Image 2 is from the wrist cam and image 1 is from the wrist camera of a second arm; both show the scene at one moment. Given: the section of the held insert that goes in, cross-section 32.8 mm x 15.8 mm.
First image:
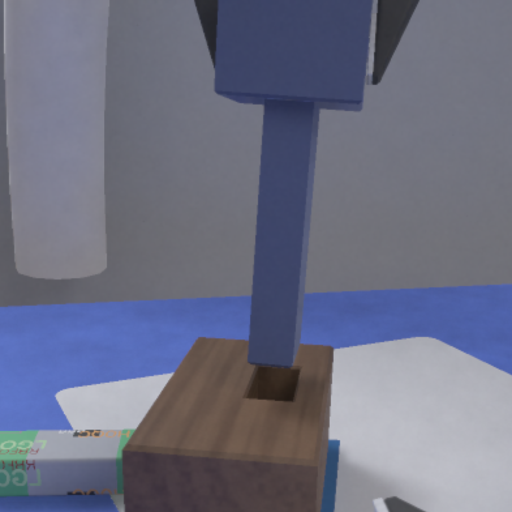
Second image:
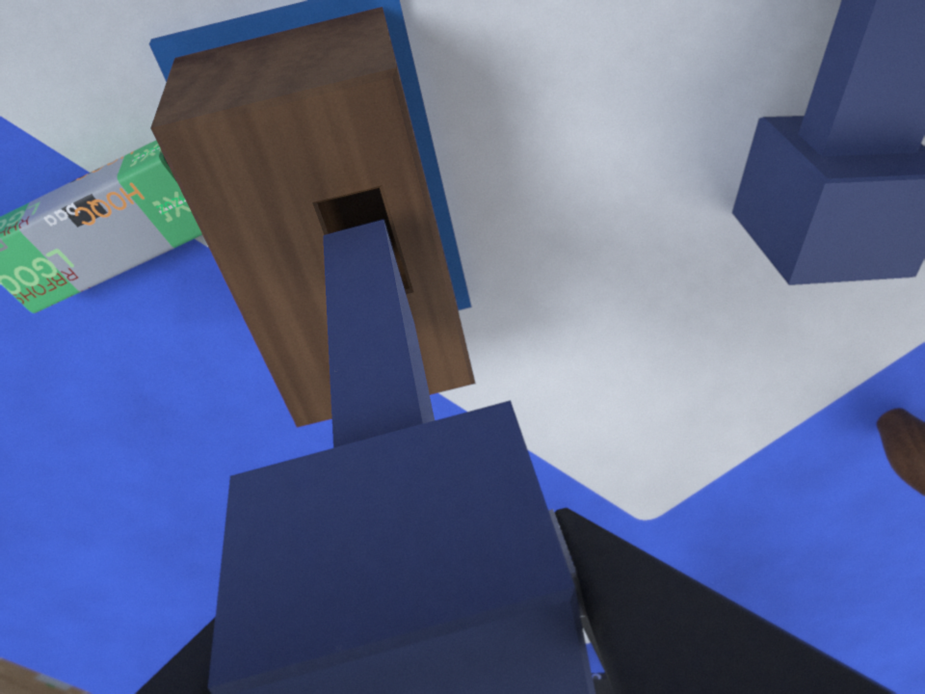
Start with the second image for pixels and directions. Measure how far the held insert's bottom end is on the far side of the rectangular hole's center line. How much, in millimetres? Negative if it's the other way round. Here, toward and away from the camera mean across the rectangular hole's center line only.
2.1

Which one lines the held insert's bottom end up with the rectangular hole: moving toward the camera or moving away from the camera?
Toward

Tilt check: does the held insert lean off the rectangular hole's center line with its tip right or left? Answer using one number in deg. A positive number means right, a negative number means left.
-1

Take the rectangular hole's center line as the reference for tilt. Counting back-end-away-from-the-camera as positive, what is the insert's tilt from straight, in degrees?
-5 degrees

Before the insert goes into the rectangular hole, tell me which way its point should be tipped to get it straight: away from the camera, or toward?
Toward

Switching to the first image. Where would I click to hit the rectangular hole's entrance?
(274, 381)

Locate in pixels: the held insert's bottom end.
(275, 355)

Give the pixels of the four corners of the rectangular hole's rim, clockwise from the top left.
(258, 364), (300, 367), (292, 400), (245, 397)

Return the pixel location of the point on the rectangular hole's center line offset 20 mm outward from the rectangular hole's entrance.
(276, 330)

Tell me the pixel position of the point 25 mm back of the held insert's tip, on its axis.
(280, 288)

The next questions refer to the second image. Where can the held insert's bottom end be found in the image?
(370, 279)

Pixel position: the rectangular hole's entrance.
(365, 249)

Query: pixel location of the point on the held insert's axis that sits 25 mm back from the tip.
(377, 330)

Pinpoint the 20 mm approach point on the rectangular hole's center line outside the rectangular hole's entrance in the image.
(370, 292)

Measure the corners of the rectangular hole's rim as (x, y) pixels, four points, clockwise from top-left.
(317, 204), (379, 189), (409, 290), (353, 304)

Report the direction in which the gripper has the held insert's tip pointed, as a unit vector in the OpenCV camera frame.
[-0.17, -0.57, 0.81]

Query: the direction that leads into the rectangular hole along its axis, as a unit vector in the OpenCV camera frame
[-0.16, -0.64, 0.75]

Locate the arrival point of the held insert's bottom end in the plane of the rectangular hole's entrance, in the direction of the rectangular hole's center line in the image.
(368, 256)

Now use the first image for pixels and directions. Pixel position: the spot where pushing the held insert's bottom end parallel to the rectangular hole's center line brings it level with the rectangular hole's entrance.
(274, 383)

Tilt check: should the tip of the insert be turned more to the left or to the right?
right
